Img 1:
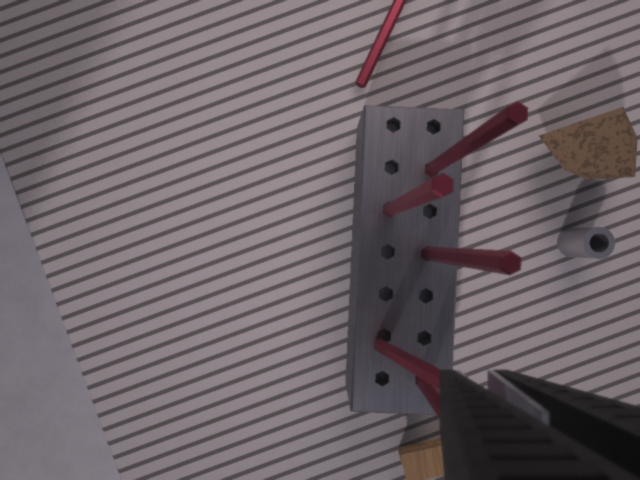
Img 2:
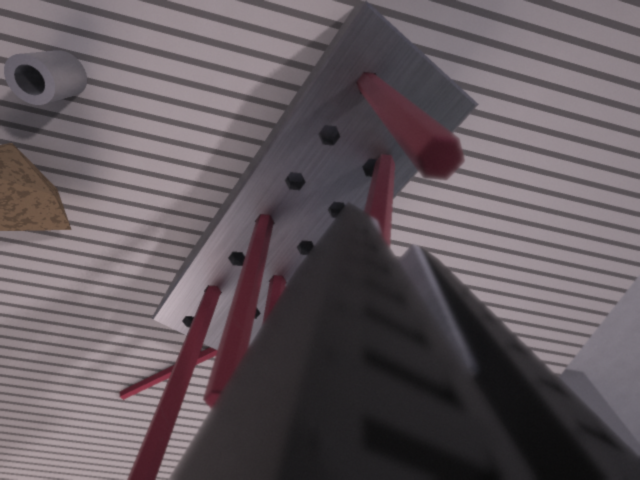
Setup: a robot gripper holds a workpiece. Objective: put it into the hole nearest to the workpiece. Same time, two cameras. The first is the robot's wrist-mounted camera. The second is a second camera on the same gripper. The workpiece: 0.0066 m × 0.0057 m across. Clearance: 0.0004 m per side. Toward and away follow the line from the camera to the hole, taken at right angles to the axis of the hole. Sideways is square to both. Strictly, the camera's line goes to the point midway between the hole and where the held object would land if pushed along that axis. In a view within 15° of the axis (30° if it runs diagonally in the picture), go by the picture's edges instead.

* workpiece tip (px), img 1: x=379, y=345
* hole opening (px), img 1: x=384, y=336
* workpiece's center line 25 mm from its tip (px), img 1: x=401, y=357
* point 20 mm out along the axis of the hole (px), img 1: x=392, y=348
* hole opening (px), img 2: x=372, y=168
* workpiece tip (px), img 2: x=385, y=162
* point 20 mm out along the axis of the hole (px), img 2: x=381, y=189
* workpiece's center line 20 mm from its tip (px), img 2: x=382, y=180
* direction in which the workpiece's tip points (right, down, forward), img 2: [0.19, -0.44, 0.88]
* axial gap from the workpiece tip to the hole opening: 0.7 mm
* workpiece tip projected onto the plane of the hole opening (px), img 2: x=385, y=162
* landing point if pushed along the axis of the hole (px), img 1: x=379, y=344

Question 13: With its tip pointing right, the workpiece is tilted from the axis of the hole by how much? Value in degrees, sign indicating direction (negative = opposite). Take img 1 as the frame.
-12

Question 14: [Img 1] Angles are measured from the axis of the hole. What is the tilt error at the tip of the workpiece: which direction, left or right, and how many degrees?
Left, 12°

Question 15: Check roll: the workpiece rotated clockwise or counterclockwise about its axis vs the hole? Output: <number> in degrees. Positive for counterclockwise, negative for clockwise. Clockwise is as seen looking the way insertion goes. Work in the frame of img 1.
3

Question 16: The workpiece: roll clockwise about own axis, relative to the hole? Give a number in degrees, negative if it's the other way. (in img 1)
-3

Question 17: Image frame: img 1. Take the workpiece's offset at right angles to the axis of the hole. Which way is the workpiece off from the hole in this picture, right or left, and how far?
Left, 4.0 mm

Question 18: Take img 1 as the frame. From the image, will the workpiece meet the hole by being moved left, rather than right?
No

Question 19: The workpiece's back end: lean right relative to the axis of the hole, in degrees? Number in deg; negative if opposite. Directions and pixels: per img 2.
-9
